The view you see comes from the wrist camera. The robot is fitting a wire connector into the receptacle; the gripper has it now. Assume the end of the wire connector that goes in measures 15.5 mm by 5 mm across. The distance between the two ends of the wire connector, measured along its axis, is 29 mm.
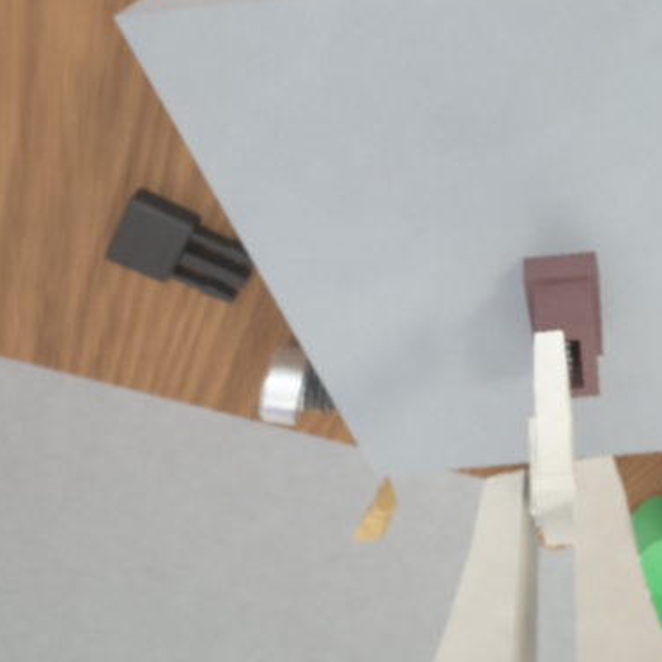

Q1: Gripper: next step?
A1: Shift the wire connector 3 mm right and 12 mm farther from the camera. Then push it straight in.
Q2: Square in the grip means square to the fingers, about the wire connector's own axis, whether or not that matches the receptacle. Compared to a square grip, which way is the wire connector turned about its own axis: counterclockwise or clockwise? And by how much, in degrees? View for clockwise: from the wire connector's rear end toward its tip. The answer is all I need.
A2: clockwise, 11°
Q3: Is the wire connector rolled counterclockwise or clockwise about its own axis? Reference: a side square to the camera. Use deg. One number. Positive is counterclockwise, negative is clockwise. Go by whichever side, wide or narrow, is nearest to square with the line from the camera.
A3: 4
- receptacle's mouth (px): [569, 365]
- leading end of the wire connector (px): [552, 359]
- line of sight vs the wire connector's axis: 51°
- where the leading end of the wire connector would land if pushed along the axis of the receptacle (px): [550, 327]
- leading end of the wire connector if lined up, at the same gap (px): [571, 397]
